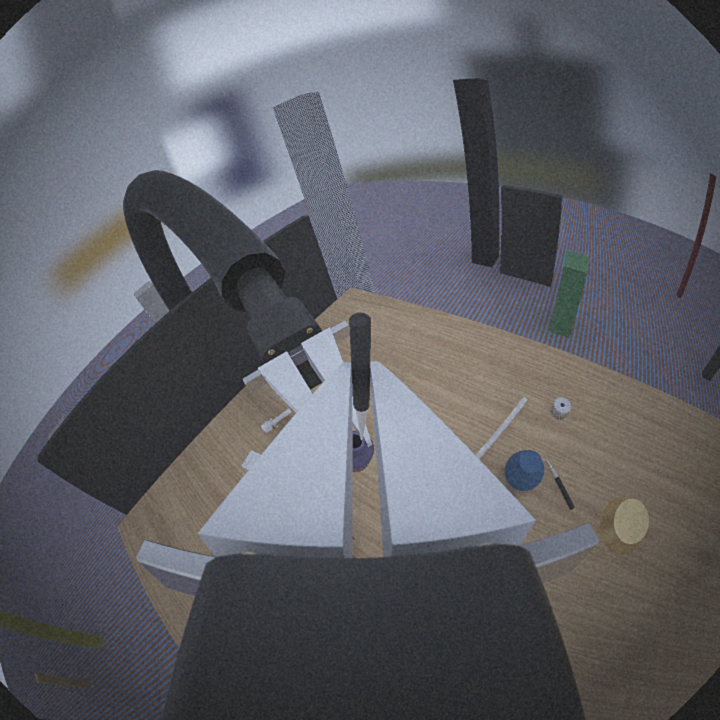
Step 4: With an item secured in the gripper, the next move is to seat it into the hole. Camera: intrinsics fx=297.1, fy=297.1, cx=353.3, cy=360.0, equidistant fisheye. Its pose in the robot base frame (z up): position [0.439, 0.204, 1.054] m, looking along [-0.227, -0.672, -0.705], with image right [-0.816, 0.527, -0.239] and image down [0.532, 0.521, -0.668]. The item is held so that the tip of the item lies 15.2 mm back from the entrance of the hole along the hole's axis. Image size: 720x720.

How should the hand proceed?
Swing the item's back end 20 deg down in the image, pivoting on its tip. Move the item 4.2 mm left. Then push it straight in.
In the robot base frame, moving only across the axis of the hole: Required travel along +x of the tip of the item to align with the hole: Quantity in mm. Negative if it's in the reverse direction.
2.9
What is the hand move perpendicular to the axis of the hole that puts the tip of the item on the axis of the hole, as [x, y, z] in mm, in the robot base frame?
[2.9, -2.9, 1.3]
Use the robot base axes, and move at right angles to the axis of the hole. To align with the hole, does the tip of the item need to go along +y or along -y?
-y
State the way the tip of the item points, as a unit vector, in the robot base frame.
[0.18, -0.10, -0.98]
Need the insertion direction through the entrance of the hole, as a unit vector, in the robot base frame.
[0.00, -0.40, -0.92]
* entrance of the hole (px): x=354, y=441
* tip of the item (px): x=361, y=439
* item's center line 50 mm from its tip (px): x=361, y=383
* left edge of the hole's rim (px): x=347, y=441
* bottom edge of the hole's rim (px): x=354, y=448
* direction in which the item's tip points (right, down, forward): [0.03, 0.70, 0.72]
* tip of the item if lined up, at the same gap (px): x=354, y=437
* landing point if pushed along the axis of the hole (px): x=361, y=442
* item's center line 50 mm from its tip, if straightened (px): x=363, y=420
